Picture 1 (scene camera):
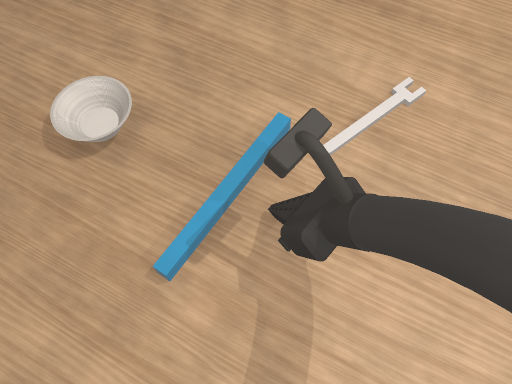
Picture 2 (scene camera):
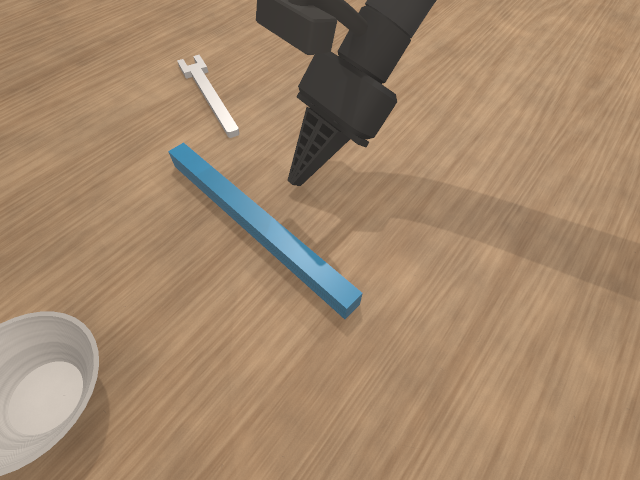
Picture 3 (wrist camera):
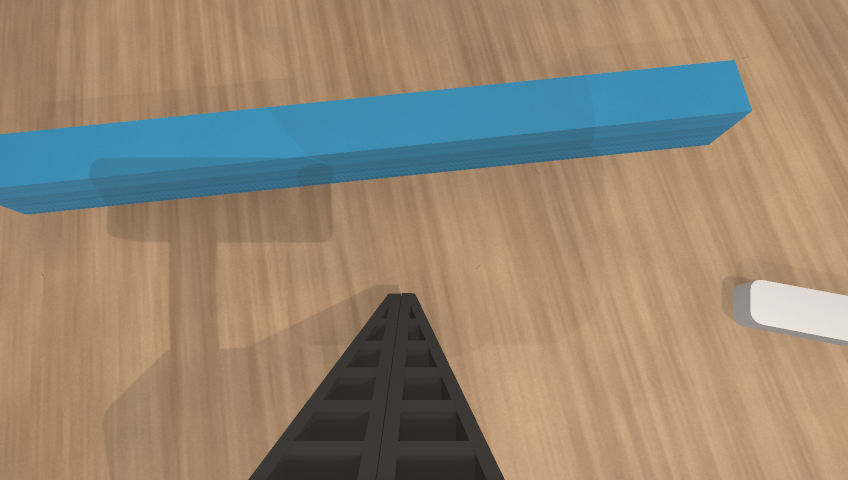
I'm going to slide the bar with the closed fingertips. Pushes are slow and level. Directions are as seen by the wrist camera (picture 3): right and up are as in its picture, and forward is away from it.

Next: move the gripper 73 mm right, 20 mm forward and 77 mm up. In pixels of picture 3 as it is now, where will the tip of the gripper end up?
(603, 91)

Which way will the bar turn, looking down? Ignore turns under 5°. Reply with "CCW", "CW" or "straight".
CCW
